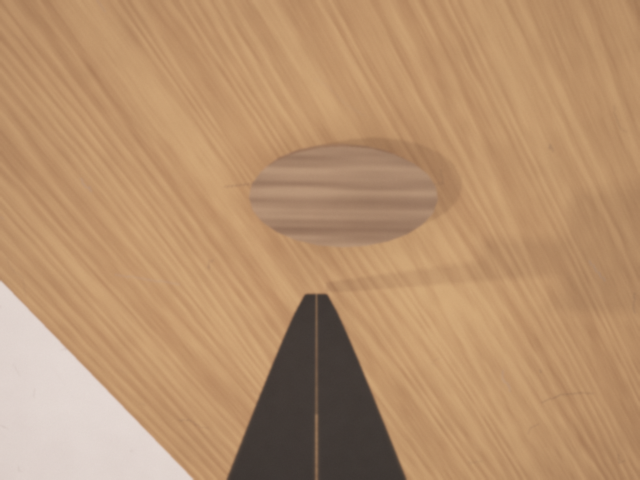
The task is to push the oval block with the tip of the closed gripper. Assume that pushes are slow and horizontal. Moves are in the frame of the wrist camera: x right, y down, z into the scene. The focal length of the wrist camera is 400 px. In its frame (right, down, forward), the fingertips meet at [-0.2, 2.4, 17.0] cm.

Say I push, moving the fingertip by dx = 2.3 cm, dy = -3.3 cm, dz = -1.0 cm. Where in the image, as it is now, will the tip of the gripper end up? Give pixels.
[374, 218]

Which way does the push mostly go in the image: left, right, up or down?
up

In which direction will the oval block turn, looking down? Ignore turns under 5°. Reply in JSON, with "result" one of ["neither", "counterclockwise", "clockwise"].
{"result": "counterclockwise"}

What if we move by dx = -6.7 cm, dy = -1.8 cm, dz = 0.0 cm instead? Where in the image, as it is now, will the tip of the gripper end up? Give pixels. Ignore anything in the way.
[158, 255]

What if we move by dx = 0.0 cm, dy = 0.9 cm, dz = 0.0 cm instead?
[316, 319]

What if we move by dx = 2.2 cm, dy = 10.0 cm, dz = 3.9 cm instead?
[359, 478]

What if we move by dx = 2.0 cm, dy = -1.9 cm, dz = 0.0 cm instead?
[362, 252]
